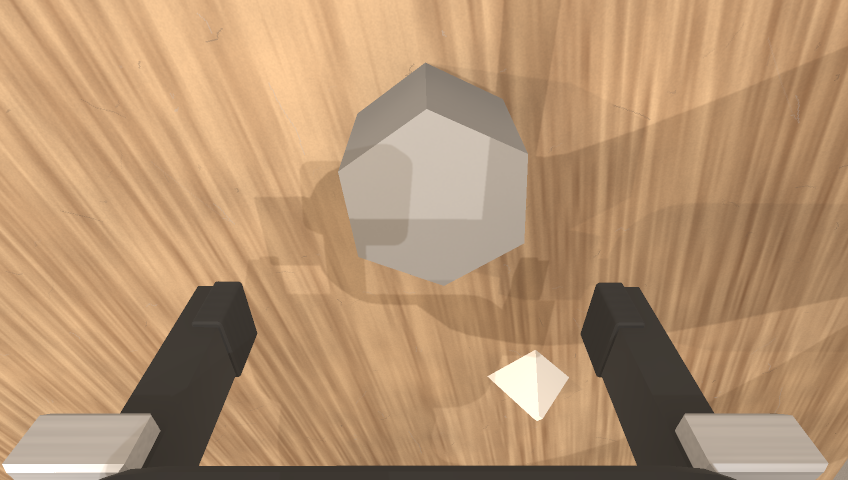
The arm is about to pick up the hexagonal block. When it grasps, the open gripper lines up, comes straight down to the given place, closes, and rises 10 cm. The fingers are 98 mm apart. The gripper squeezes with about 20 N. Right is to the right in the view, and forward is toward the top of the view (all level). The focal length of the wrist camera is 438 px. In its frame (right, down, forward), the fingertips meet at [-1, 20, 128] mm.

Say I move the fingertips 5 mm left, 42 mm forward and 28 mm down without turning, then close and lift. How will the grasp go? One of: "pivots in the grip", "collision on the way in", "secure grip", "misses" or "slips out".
secure grip

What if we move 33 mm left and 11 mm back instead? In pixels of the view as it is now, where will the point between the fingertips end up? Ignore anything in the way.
[311, 335]

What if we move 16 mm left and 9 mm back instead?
[365, 331]
